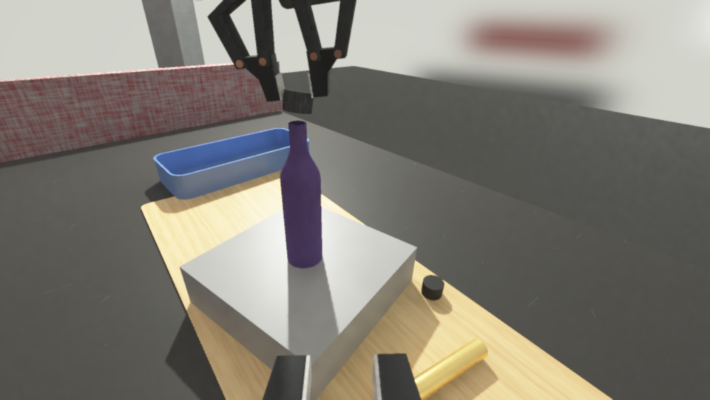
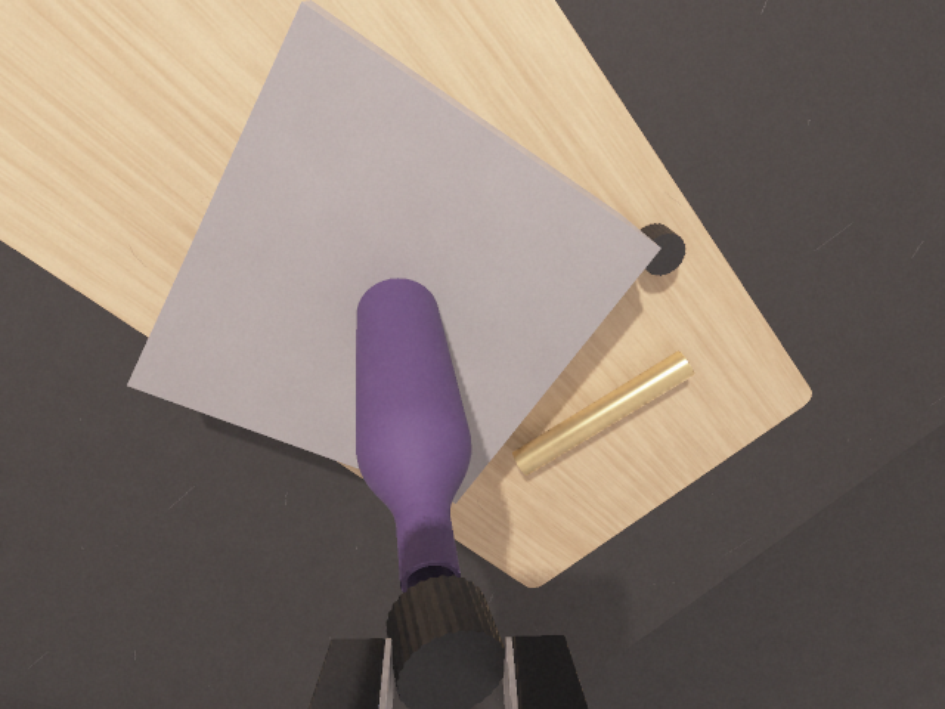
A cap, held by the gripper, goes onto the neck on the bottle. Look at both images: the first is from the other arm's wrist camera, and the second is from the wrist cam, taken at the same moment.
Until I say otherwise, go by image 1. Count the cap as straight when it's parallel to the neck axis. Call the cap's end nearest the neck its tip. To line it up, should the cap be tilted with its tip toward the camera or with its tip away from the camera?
Tilt it 8° with its tip away from the camera.
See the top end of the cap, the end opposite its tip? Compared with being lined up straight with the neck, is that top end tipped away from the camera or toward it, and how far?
Away from the camera, 8 degrees.
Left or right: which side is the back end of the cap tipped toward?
Right
